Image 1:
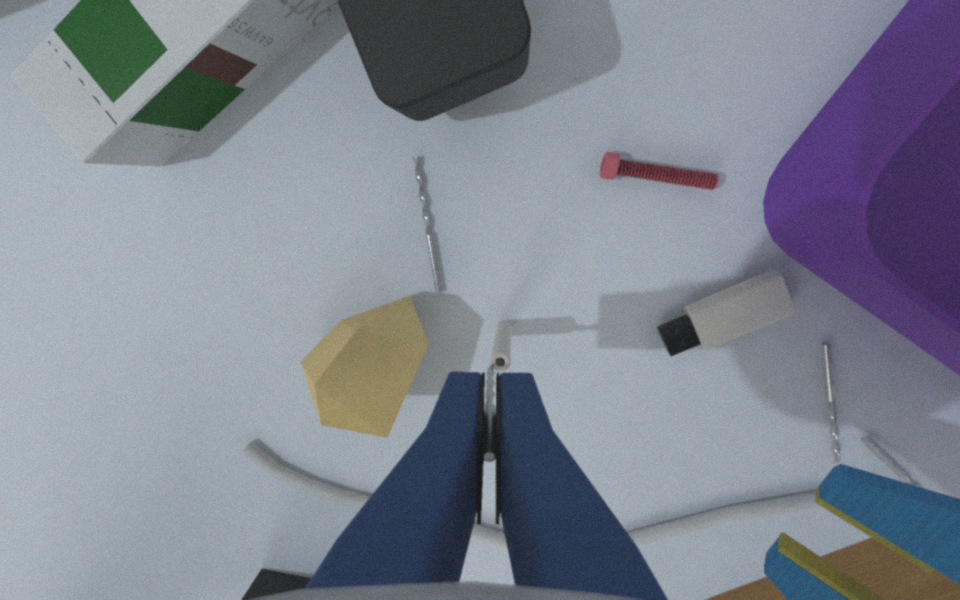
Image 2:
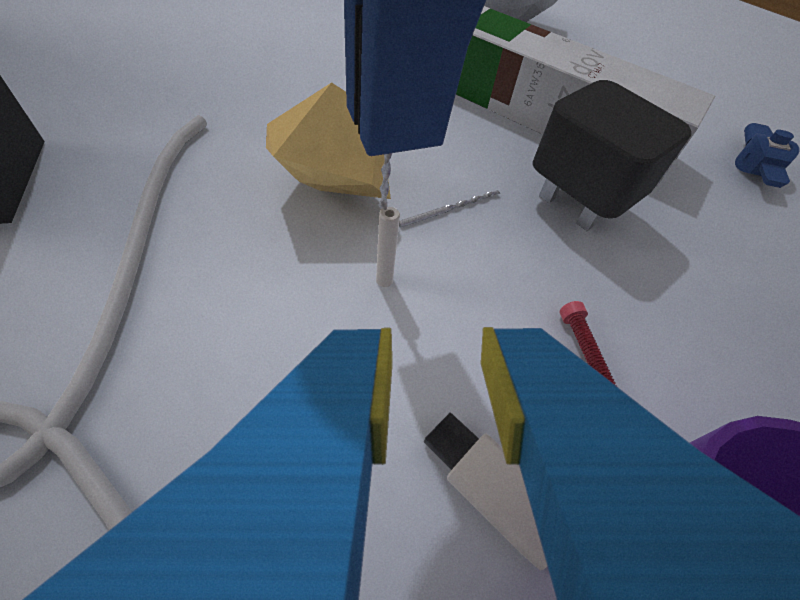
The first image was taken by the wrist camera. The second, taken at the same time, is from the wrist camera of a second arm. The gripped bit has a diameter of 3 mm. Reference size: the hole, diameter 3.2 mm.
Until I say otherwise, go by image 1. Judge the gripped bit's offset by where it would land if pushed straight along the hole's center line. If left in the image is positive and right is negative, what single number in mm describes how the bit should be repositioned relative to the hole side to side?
-3 mm

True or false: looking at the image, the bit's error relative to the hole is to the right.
False

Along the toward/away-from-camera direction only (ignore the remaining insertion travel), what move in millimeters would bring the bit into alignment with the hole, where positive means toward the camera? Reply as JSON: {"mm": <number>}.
{"mm": 2}

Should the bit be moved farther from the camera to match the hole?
No

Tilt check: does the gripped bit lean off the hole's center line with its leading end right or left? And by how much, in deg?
left, 3°
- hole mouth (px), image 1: (500, 362)
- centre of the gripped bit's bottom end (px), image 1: (491, 366)
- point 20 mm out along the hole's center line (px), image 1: (497, 388)
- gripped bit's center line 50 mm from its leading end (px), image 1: (489, 451)
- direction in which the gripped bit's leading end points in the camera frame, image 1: [0.03, -0.25, 0.97]
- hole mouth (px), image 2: (389, 213)
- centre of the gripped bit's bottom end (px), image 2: (382, 207)
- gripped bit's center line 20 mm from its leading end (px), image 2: (386, 160)
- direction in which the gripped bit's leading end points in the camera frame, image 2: [-0.10, 0.53, 0.84]
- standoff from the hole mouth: 0 mm
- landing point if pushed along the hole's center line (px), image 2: (382, 208)
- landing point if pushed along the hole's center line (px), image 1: (491, 366)
